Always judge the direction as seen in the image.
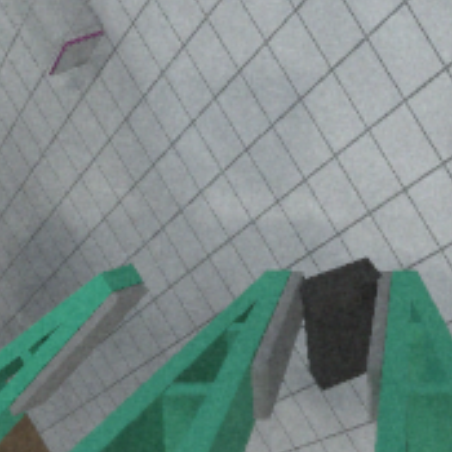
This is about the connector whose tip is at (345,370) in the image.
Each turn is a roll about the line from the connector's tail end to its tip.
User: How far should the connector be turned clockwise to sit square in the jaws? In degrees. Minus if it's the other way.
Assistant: 30
